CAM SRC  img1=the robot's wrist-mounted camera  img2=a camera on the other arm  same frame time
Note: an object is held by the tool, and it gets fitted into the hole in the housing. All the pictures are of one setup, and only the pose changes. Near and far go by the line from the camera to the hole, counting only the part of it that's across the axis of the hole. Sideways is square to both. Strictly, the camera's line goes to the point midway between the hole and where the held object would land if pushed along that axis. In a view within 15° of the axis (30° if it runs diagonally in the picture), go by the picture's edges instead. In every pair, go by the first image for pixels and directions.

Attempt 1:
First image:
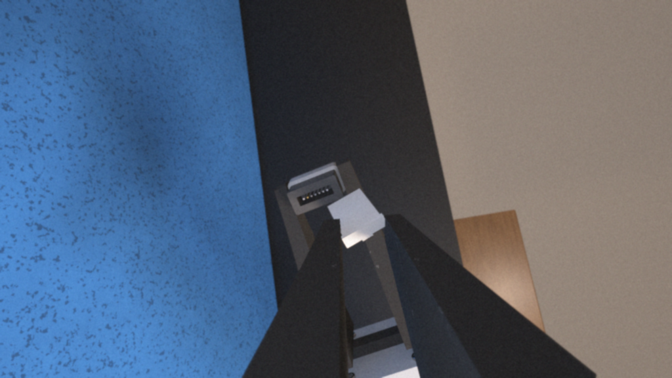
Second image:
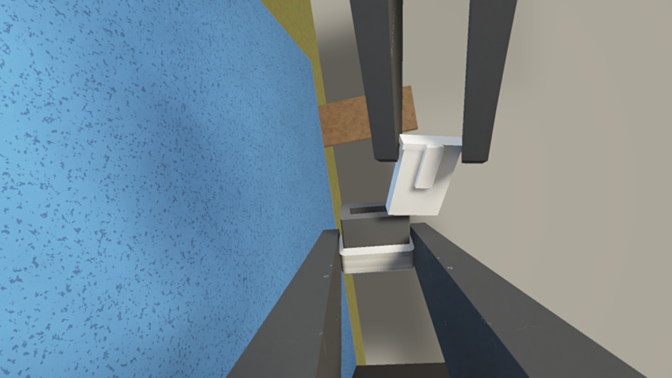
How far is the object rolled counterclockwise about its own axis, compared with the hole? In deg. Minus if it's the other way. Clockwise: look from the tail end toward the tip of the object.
5
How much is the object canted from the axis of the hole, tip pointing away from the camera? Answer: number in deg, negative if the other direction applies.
-8
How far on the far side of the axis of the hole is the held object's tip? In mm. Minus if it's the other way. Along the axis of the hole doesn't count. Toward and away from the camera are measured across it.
1.1
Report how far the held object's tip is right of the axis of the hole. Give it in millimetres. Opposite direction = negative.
14.2

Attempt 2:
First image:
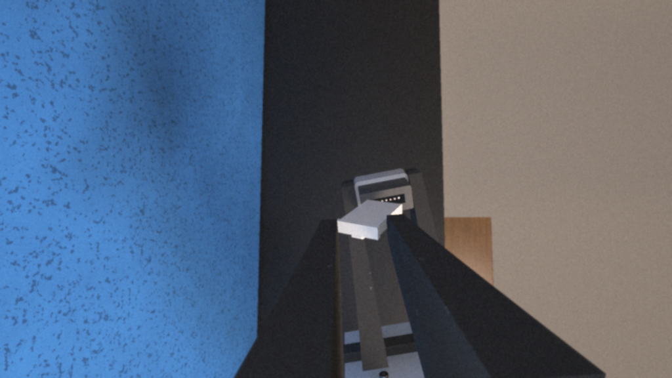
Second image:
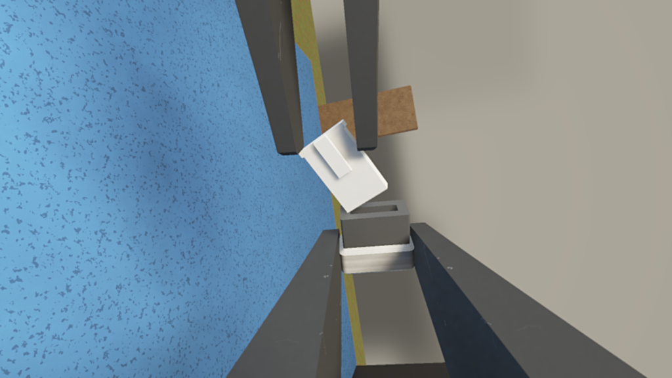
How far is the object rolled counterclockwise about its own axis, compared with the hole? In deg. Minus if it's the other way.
-7
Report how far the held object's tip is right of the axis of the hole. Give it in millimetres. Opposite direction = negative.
-1.8

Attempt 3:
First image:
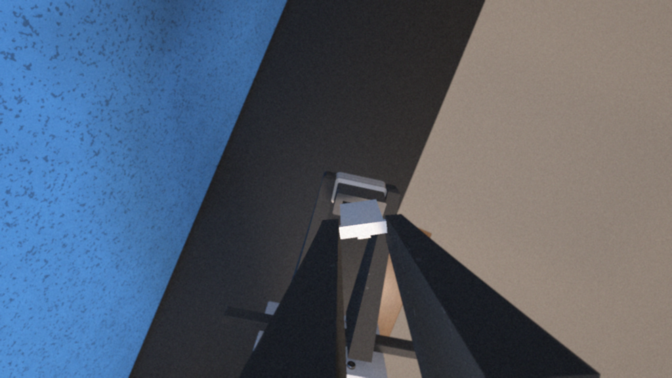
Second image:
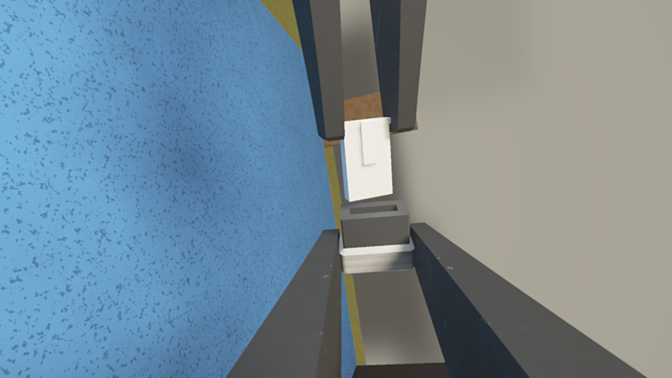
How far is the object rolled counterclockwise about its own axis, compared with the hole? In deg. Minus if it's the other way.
21
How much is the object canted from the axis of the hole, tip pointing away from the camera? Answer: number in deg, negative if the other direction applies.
9
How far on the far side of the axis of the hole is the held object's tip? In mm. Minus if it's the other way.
-3.5
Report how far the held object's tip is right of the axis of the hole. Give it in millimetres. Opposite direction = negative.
-0.3
